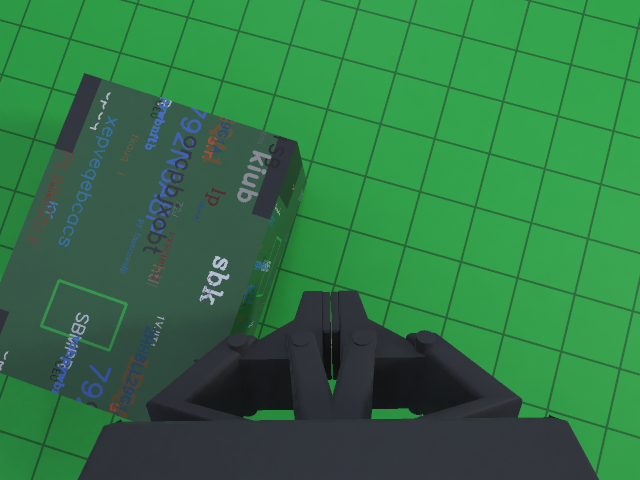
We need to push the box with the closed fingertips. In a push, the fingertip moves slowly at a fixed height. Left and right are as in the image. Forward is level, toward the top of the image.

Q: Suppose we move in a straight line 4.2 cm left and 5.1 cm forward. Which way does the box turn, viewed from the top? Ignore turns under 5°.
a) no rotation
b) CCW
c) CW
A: b

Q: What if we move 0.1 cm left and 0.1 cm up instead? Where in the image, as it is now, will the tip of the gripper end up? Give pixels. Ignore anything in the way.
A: (327, 315)
